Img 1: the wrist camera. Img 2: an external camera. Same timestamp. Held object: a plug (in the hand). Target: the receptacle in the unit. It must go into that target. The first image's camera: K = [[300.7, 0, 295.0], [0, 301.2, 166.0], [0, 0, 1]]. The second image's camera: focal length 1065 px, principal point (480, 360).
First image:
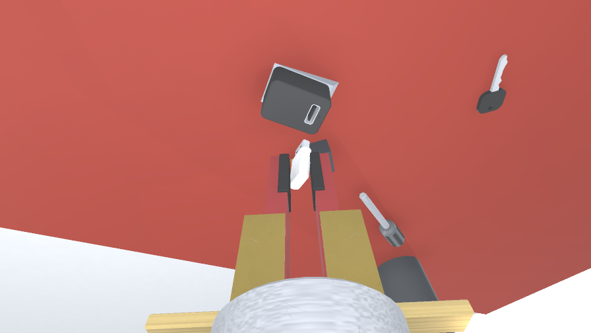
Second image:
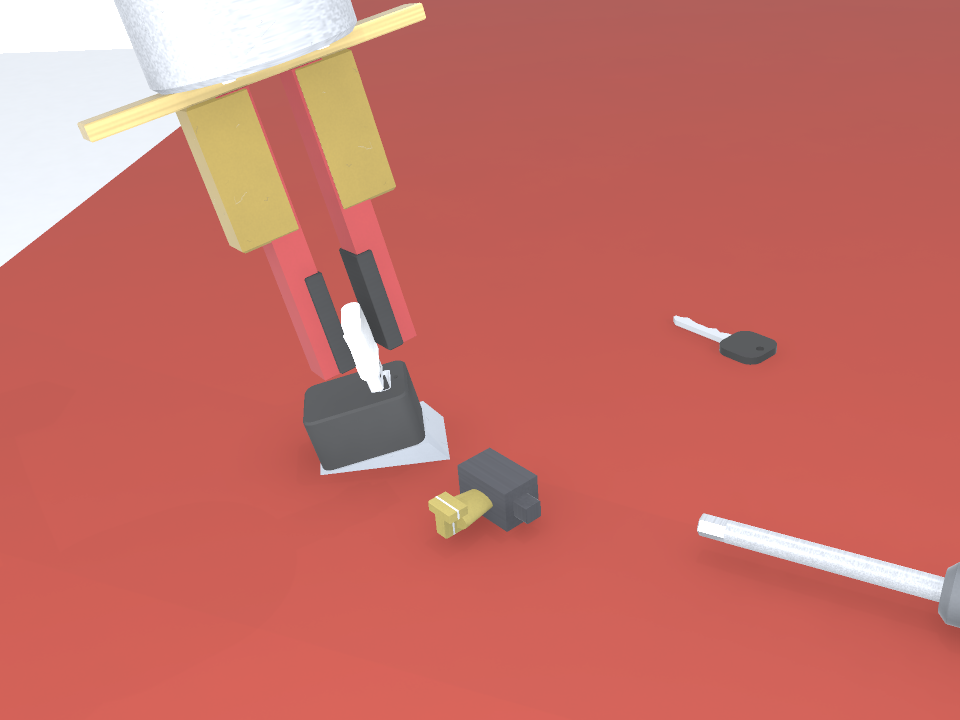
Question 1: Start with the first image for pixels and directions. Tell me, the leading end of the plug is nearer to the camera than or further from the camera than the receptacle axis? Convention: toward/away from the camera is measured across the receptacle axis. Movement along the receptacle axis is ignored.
further

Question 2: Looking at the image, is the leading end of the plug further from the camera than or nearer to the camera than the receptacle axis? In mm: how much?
further, 18.9 mm

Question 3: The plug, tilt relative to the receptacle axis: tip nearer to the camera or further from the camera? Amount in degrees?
nearer, 10°

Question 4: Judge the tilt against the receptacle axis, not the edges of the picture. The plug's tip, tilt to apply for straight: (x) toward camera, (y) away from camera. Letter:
y

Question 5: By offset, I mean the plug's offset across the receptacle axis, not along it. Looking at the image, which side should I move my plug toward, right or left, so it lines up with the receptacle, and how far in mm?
Right, 7.4 mm

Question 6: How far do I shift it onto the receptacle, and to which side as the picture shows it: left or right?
7.4 mm to the right

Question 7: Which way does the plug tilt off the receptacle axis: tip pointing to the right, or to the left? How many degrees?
right, 5°

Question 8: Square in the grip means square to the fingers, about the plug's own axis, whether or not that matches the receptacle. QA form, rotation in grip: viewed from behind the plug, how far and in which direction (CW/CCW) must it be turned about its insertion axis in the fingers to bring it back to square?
27° CCW

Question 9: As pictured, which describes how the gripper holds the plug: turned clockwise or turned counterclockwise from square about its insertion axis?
It's held turned clockwise from square.
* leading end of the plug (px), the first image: (302, 146)
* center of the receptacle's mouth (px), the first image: (312, 114)
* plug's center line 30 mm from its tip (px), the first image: (298, 178)
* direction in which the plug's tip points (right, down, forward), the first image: [0.10, -0.77, 0.63]
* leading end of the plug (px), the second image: (376, 379)
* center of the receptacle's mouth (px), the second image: (383, 380)
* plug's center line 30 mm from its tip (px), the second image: (352, 323)
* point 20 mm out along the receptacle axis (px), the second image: (367, 341)
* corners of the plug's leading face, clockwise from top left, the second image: (370, 368), (382, 365), (384, 390), (371, 393)
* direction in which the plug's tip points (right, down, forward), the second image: [0.25, 0.72, 0.65]
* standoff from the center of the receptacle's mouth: 12.8 mm
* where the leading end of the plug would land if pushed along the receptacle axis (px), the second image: (387, 405)
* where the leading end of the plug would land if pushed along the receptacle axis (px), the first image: (302, 136)
